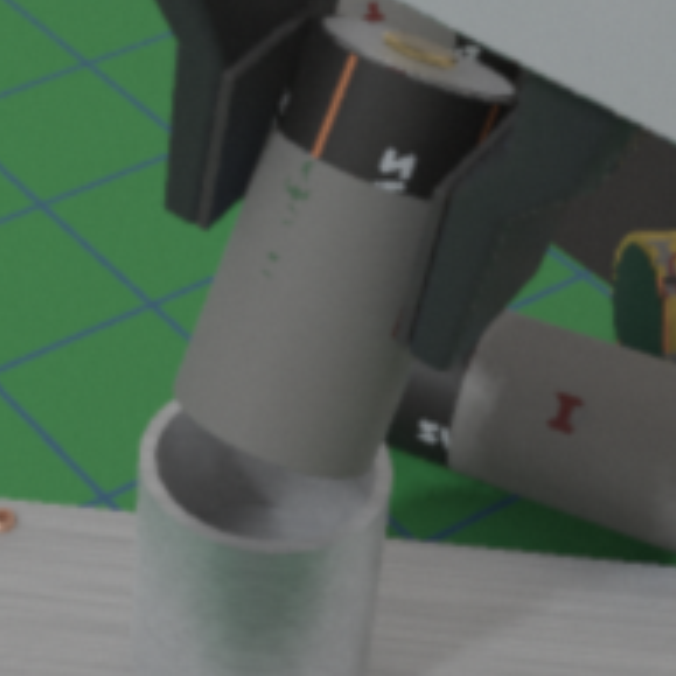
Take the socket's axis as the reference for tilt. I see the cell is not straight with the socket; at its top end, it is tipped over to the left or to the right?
It is tipped to the right.
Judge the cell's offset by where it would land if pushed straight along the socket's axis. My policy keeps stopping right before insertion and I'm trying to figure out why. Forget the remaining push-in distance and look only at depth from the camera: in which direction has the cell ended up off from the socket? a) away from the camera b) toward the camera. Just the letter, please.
b
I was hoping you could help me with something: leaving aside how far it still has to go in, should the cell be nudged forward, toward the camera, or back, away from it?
back
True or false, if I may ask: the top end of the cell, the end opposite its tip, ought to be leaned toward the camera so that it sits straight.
True
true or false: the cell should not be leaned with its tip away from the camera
false
